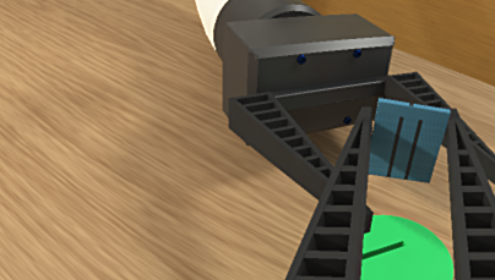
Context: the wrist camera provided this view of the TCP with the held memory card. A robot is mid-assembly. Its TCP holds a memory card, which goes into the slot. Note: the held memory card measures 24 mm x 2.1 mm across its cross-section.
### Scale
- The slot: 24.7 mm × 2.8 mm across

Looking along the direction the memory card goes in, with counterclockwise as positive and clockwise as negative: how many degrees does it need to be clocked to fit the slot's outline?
31°
